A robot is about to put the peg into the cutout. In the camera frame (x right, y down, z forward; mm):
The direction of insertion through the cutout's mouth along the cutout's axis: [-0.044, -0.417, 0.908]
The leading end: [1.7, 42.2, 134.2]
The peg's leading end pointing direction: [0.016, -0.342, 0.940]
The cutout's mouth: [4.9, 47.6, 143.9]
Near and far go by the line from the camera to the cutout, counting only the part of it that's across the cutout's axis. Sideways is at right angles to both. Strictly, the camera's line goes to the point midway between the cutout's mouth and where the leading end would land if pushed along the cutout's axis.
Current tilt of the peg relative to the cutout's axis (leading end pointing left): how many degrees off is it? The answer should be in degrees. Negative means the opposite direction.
-3.1
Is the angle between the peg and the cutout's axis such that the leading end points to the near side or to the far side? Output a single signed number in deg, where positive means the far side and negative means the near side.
5.0
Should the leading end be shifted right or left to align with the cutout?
right
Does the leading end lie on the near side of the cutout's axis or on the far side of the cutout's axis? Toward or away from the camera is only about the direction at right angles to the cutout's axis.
near side
